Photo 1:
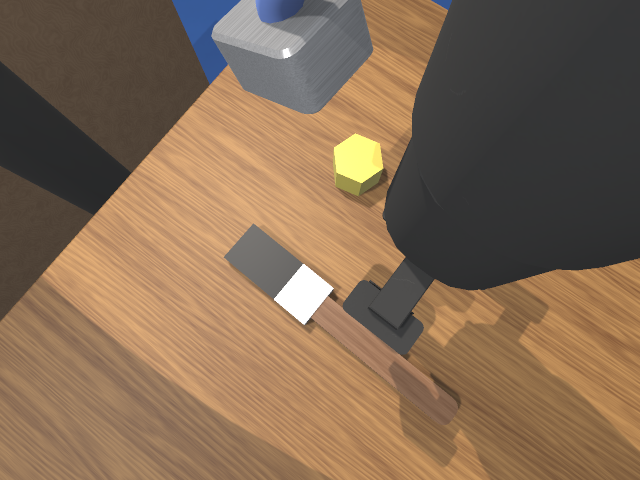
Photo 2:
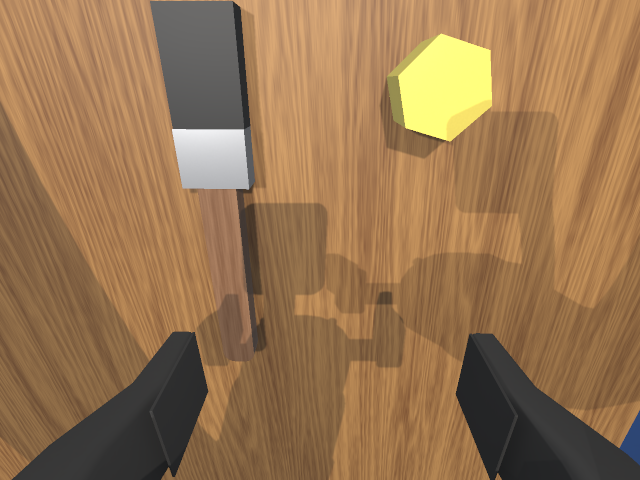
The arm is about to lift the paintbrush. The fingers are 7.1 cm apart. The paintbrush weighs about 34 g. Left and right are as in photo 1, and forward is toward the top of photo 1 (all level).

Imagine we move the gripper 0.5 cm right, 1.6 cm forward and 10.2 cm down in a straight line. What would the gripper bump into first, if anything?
The table
